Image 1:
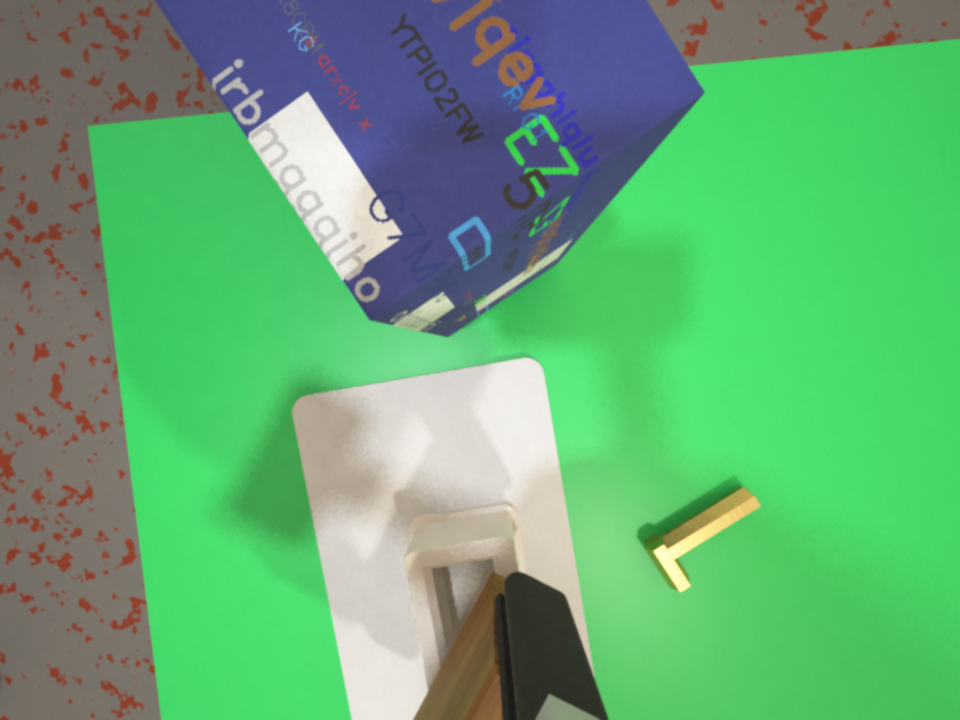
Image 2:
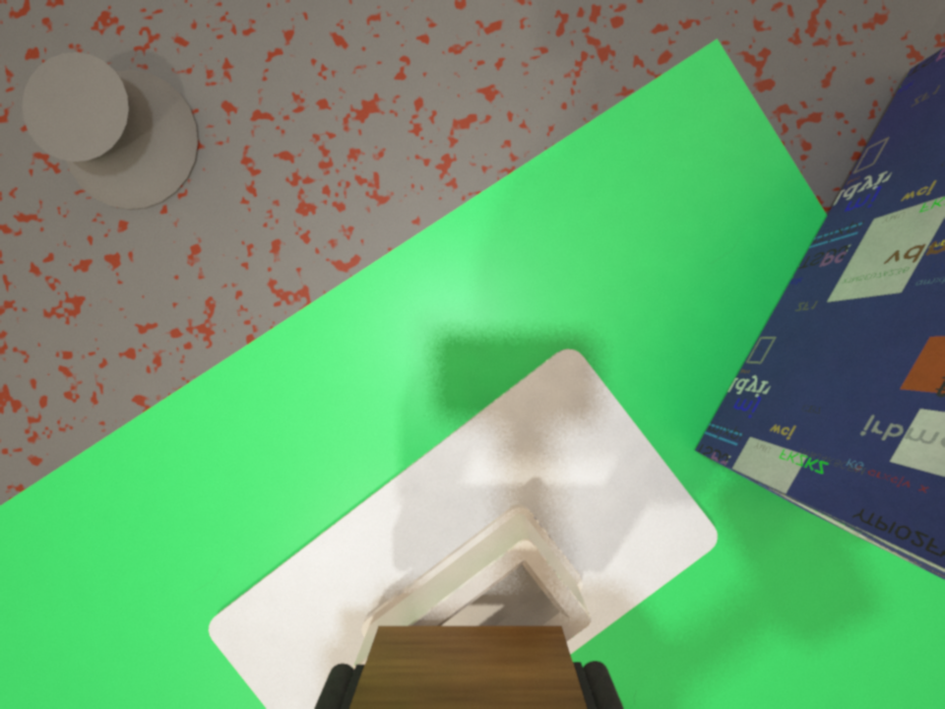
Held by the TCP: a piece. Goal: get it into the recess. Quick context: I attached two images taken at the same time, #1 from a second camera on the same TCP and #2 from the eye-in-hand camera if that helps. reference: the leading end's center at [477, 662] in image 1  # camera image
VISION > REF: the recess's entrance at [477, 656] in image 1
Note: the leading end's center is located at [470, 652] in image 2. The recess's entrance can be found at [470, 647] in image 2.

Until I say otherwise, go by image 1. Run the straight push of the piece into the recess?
No. Roll the piece 37° counterclockwise, as seen from its rear end. Then push it straight in.
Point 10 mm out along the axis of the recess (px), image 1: [476, 691]
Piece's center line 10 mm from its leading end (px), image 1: [476, 699]
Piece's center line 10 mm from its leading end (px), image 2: [469, 688]
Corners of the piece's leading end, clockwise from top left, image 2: [382, 626], [557, 626], [557, 679], [383, 679]
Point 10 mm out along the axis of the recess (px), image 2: [470, 681]
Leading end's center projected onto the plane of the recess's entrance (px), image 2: [470, 647]
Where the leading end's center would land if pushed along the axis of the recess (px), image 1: [477, 656]
